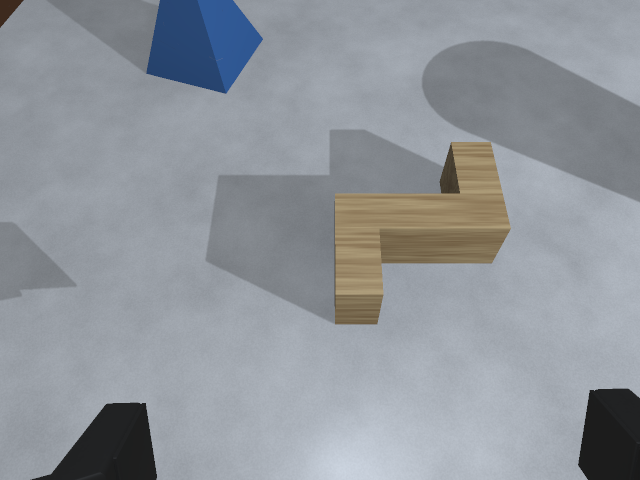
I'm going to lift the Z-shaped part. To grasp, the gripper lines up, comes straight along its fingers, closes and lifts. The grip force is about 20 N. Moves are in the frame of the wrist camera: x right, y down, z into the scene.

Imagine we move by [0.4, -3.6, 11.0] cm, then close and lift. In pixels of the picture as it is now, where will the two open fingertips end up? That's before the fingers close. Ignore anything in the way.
[241, 266] and [466, 259]

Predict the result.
It's held firmly, and lifts cleanly.
